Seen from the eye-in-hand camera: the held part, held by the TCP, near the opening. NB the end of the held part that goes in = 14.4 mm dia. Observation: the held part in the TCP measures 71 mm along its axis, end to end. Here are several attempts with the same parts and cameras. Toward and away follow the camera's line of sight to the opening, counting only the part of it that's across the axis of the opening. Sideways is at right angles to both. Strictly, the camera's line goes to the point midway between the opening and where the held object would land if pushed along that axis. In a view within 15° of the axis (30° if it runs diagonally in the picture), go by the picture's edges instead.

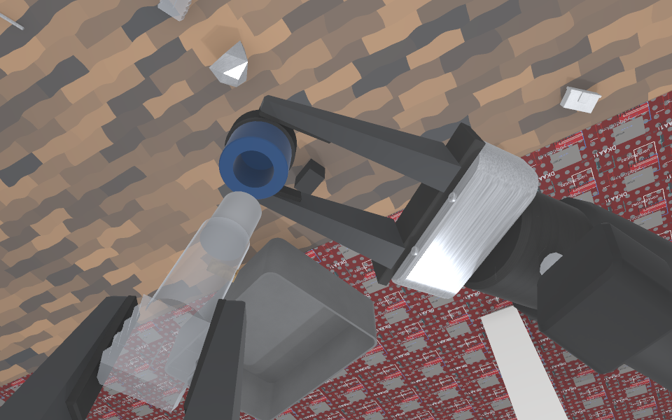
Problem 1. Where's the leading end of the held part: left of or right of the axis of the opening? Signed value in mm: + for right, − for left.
1
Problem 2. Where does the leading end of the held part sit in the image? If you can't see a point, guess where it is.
(242, 207)
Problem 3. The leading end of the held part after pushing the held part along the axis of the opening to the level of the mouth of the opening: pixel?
(253, 175)

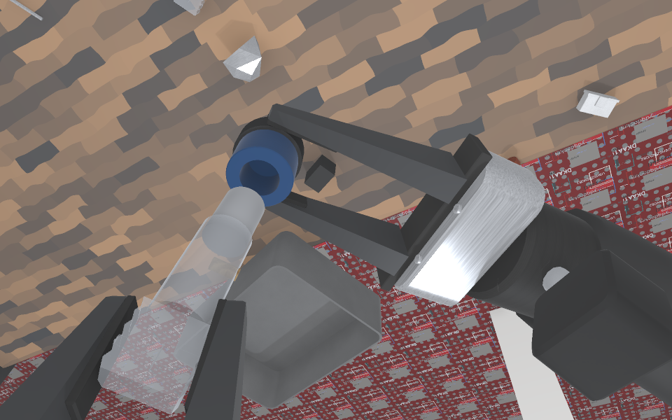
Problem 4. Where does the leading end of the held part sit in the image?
(245, 202)
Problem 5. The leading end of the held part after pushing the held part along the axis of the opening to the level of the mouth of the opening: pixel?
(259, 167)

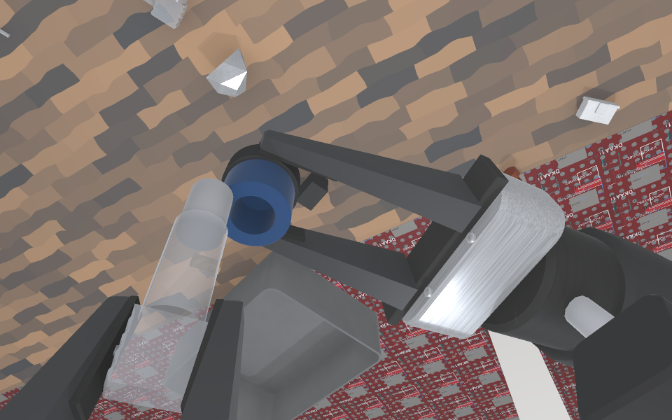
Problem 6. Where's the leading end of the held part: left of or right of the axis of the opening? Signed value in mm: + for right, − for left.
-16
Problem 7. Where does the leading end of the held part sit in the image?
(212, 193)
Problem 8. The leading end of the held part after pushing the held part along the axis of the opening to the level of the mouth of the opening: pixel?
(213, 191)

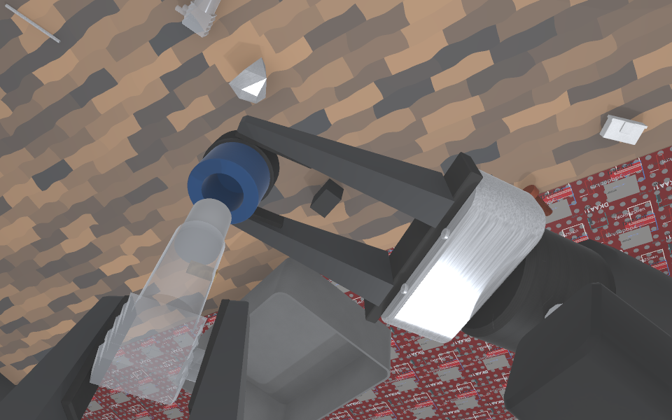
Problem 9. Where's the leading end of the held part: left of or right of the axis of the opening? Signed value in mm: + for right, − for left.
2
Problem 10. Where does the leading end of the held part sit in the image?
(211, 215)
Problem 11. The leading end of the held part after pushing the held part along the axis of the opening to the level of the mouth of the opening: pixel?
(222, 200)

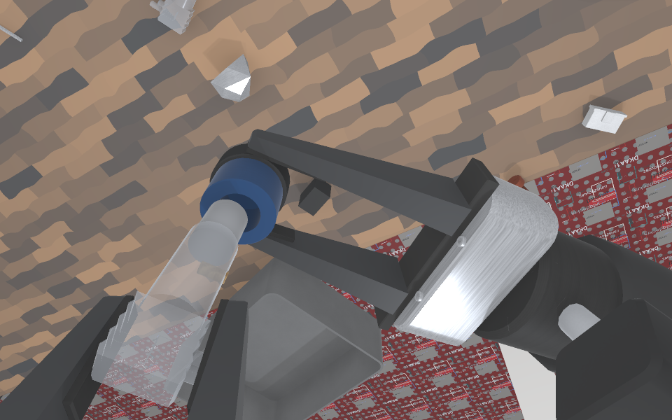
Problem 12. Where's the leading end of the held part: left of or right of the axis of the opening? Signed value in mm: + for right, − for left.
-3
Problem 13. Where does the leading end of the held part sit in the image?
(228, 216)
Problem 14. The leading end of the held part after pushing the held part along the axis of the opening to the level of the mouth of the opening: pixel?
(229, 214)

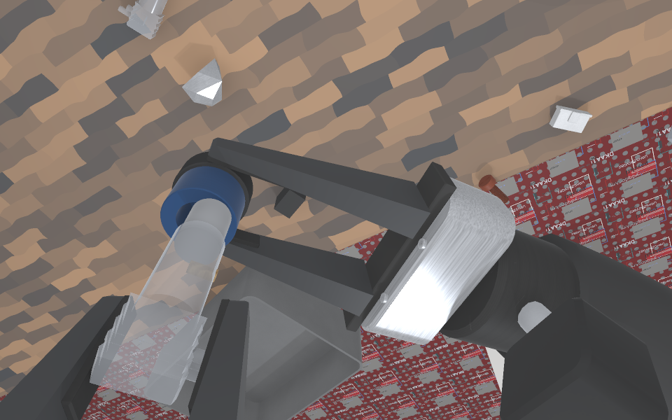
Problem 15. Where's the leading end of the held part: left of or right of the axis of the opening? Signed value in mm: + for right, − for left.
3
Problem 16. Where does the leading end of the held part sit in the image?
(211, 215)
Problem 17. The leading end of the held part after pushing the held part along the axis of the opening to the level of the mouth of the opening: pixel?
(212, 213)

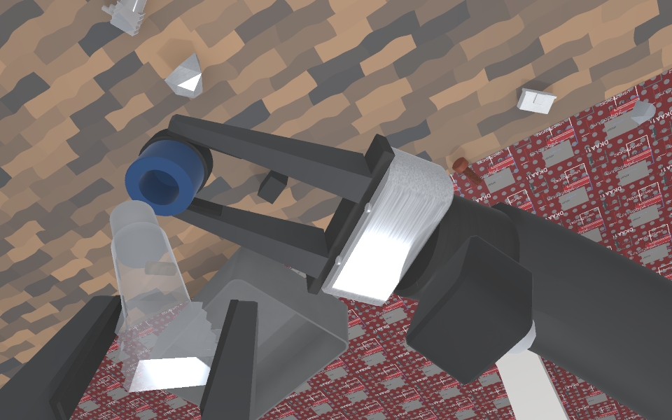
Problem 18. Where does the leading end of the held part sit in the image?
(132, 217)
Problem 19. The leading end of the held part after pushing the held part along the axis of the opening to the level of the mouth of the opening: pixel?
(162, 177)

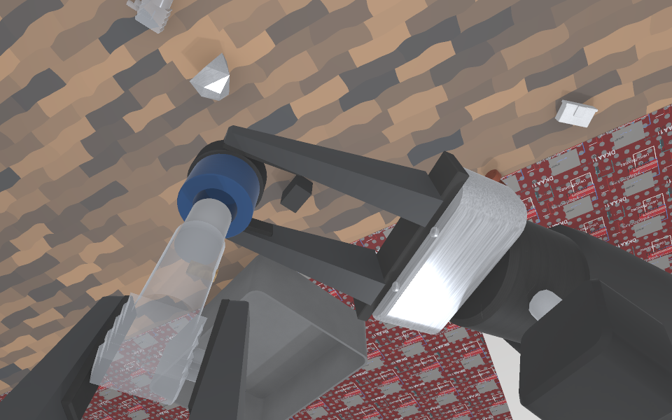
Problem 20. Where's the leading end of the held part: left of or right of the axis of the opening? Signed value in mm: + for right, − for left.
0
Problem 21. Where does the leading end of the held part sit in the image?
(211, 215)
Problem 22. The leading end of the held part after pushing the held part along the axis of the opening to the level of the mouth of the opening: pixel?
(214, 208)
